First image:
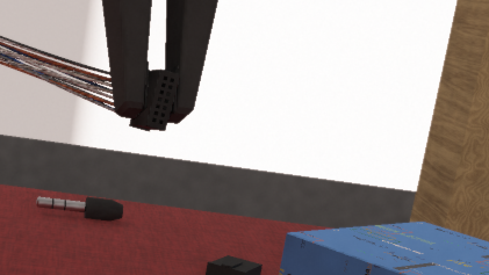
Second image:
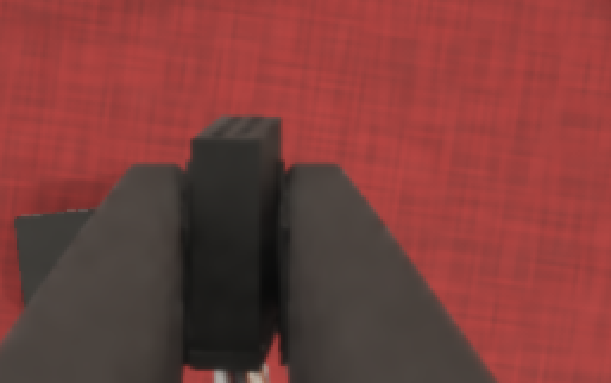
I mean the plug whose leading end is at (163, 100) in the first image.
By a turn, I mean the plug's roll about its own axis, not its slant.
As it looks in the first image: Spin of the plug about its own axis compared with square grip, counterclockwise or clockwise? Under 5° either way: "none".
clockwise
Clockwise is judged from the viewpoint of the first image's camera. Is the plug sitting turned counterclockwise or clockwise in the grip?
clockwise
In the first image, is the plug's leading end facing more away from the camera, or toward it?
toward
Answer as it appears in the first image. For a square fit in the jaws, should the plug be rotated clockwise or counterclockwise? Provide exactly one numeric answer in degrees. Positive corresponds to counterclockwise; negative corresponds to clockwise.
8
